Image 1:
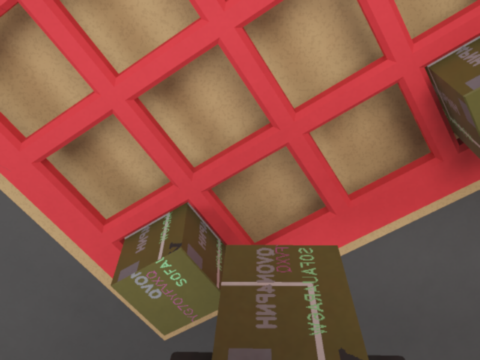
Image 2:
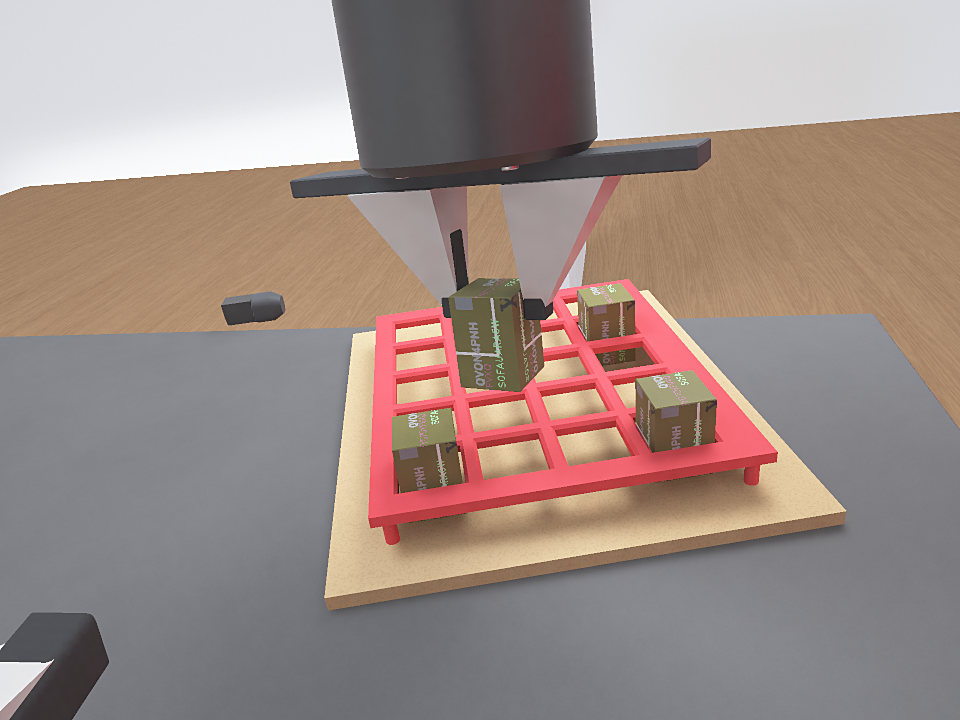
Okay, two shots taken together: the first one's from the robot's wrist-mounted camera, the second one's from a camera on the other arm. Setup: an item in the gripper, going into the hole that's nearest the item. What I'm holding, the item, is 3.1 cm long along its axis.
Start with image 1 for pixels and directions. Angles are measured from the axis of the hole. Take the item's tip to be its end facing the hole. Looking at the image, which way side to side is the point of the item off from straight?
Right
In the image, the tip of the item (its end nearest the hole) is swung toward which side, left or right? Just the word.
right
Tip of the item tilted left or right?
Right
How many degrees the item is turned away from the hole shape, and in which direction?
31.4° clockwise
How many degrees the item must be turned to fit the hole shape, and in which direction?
31.4° counterclockwise
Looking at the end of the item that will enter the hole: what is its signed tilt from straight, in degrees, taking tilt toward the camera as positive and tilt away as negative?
-6.4°
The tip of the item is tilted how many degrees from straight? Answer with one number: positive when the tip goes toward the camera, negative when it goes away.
-6.4°
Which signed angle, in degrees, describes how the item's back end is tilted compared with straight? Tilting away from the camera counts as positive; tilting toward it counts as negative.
-6.4°
